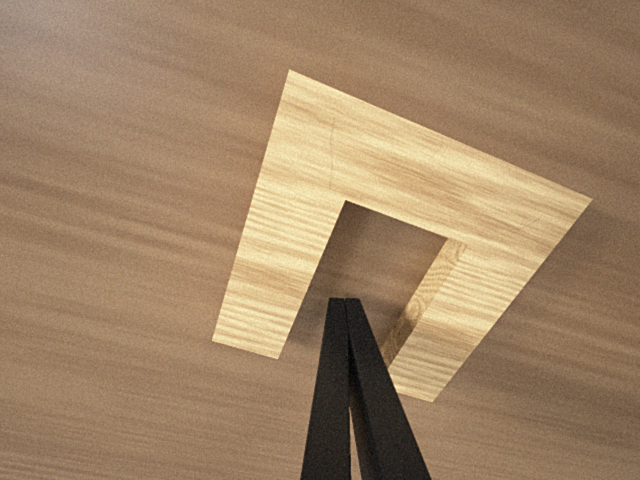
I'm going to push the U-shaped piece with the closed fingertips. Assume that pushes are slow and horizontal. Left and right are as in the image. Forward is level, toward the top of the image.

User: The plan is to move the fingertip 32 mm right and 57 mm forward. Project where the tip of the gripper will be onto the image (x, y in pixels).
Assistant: (457, 167)

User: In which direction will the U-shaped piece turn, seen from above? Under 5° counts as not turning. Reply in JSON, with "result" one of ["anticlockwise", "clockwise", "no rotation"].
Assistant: {"result": "no rotation"}
